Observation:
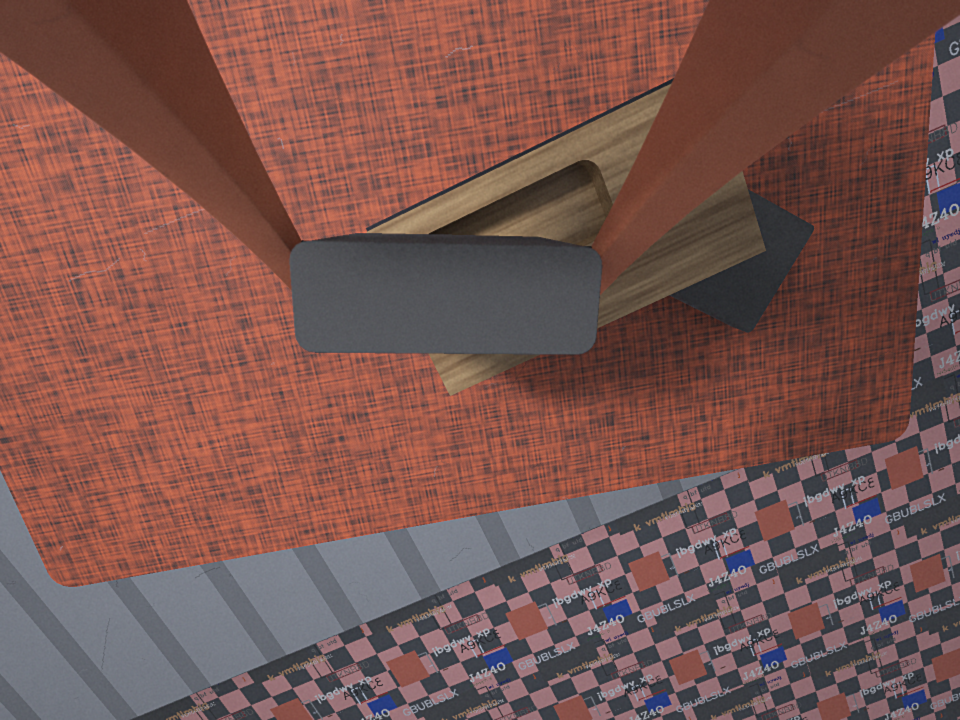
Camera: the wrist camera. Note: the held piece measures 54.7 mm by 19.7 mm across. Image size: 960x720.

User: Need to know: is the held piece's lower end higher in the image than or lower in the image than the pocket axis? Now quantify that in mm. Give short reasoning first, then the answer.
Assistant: Leading end at (448, 271), pocket at (519, 234)
Gap along the axis ≈ 16.6 mm
Pushed straight in, it lands at (448, 266)
Its miss has a component of 31.8 px toward the bottom of the picture
Scale that way ≈ 3.37 px/mm
Offset = 31.8 / 3.37 = 9.4 mm
Final answer: 9.4 mm lower

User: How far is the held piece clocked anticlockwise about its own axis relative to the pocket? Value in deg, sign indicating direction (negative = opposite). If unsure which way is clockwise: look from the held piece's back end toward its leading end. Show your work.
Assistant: Across its leading end, its midline runs from (347, 270) to (548, 273)
Matched to the pocket, that would run from (359, 314) to (540, 228)
So it's rolled about 26° clockwise
Final answer: -26

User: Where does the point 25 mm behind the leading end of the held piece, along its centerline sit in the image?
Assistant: (448, 282)

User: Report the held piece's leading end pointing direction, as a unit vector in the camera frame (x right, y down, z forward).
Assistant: [-0.06, -0.26, 0.96]

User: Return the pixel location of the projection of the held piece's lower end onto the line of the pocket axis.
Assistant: (526, 236)

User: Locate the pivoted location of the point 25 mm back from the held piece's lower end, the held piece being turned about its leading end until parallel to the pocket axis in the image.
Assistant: (448, 282)

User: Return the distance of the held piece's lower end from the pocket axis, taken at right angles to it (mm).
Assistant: 23.3
